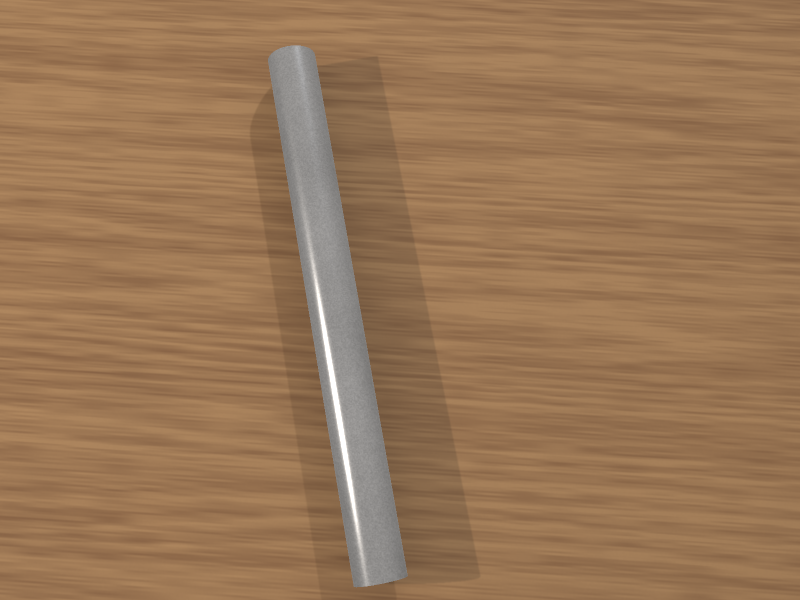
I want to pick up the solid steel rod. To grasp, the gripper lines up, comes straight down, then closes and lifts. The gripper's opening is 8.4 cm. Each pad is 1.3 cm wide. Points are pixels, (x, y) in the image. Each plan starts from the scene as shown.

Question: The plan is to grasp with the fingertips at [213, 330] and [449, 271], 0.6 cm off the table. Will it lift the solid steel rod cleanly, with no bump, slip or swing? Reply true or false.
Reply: true

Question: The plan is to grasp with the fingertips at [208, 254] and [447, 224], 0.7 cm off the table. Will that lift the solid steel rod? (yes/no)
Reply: yes

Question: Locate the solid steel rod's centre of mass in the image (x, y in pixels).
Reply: [332, 300]

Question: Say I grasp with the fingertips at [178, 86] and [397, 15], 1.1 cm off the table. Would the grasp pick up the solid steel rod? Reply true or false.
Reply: false

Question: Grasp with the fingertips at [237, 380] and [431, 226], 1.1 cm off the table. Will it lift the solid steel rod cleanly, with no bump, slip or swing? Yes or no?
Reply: No

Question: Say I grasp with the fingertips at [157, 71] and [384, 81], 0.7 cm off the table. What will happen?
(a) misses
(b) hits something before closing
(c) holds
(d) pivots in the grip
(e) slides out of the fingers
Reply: d
